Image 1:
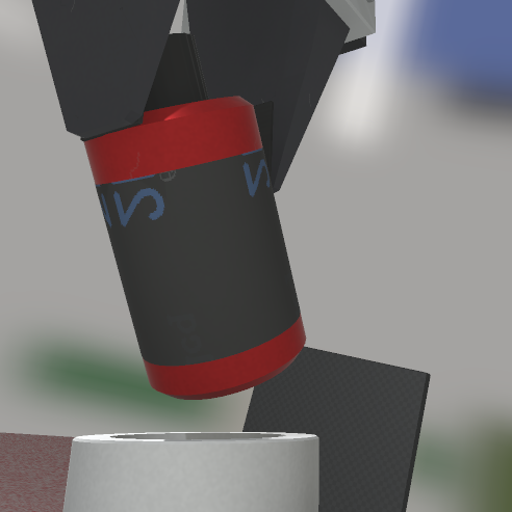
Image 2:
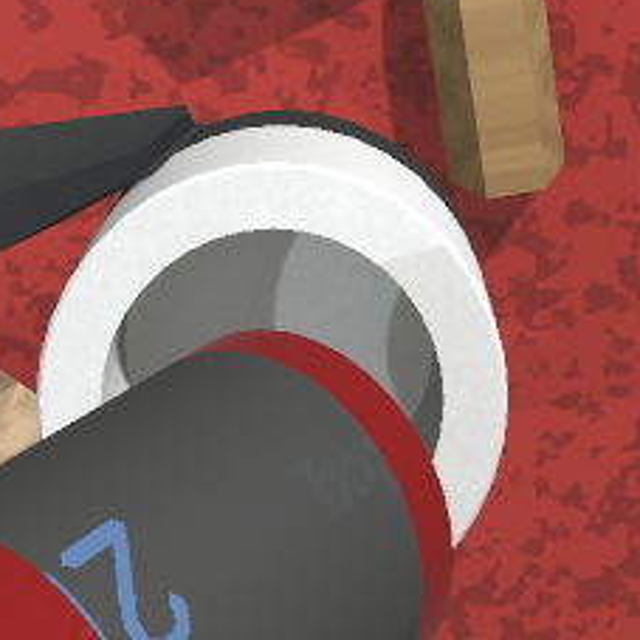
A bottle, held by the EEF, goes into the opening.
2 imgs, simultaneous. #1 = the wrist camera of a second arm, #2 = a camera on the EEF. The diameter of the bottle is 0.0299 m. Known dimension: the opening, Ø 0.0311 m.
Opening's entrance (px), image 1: [200, 435]
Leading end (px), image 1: [231, 364]
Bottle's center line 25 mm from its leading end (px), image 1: [199, 238]
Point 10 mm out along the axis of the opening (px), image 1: [204, 378]
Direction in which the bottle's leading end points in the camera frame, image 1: [0.21, 0.97, 0.15]
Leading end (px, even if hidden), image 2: [303, 501]
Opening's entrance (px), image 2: [272, 401]
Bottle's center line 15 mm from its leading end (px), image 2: [198, 586]
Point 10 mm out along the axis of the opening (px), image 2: [267, 444]
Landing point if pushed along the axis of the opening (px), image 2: [306, 442]
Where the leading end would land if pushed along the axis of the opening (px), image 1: [227, 435]
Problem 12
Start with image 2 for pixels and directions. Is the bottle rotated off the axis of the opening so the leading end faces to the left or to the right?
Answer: Right
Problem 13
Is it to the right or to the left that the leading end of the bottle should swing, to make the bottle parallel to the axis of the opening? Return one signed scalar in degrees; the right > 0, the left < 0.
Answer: -30
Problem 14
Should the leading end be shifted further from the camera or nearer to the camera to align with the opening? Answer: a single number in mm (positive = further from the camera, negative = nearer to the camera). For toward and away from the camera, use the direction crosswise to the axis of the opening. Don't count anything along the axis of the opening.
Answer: -3.4
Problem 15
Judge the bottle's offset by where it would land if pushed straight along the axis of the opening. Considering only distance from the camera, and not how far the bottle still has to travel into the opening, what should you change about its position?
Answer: Move it closer to the camera
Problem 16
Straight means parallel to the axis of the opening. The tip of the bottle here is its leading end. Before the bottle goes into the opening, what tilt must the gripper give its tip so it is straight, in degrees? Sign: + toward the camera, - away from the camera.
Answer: -6°
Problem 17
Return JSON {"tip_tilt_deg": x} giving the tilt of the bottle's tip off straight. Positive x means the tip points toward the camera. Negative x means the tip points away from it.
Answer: {"tip_tilt_deg": 6}
